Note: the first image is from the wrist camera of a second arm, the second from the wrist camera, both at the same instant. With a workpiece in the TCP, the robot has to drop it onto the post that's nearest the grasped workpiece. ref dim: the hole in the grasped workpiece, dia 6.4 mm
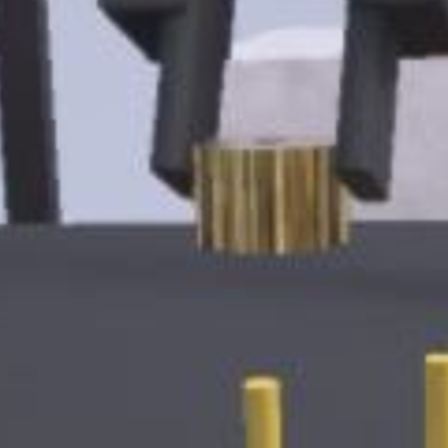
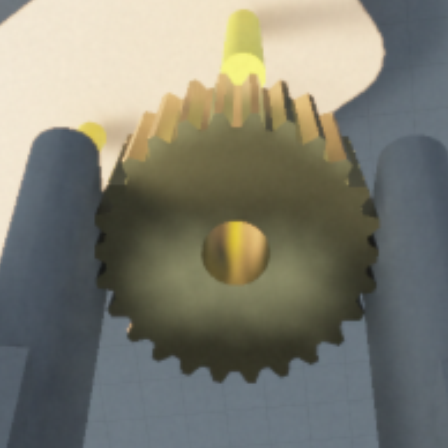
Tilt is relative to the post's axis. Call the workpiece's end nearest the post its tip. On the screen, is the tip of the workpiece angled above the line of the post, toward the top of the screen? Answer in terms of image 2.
Yes
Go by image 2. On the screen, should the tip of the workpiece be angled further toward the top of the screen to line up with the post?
No
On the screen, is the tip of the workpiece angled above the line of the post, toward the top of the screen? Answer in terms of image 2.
Yes
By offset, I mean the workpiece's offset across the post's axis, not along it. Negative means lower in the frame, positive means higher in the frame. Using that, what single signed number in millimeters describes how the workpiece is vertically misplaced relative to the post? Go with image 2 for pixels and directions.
-8.9 mm
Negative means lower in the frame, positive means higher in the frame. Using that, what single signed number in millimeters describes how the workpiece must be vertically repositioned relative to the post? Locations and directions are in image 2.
+8.9 mm
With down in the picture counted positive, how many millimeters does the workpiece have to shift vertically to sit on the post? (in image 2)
-8.9 mm
